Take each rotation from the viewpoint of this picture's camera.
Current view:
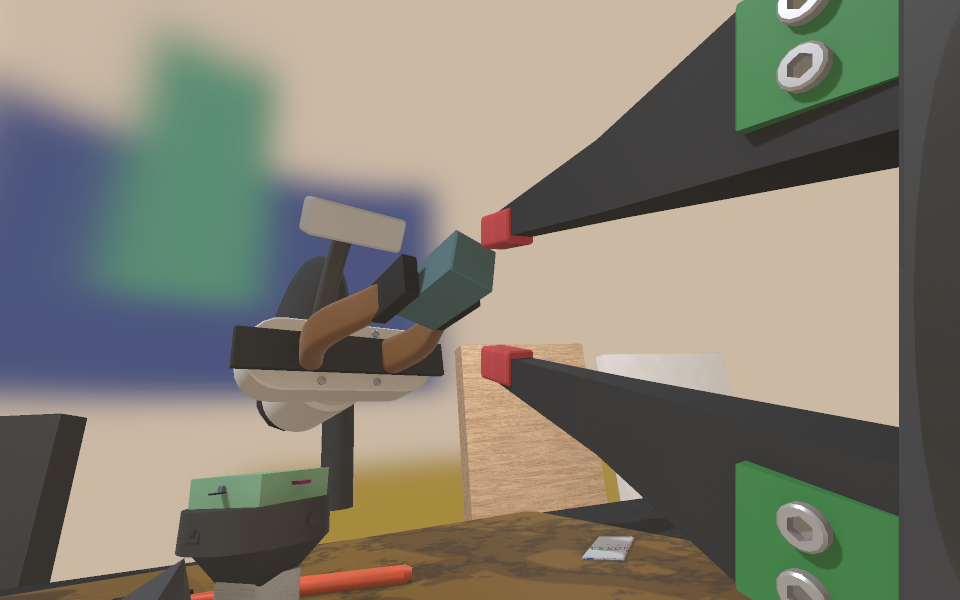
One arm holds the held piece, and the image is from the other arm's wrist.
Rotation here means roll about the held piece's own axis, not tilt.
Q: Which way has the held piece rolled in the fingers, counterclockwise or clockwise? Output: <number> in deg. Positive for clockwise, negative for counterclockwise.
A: +16
